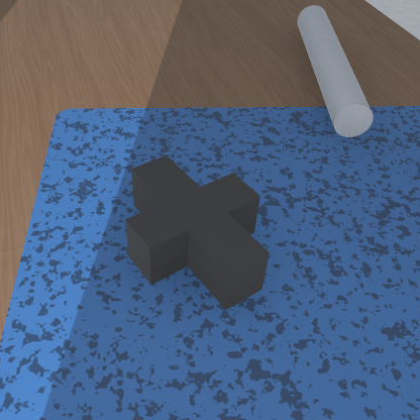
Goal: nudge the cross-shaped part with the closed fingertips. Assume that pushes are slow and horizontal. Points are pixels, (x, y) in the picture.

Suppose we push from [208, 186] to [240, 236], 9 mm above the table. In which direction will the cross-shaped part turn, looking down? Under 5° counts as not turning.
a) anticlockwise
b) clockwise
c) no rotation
b

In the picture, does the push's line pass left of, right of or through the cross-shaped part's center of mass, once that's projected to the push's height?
Right of it

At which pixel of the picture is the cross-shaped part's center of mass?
[193, 226]

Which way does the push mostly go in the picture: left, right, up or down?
down
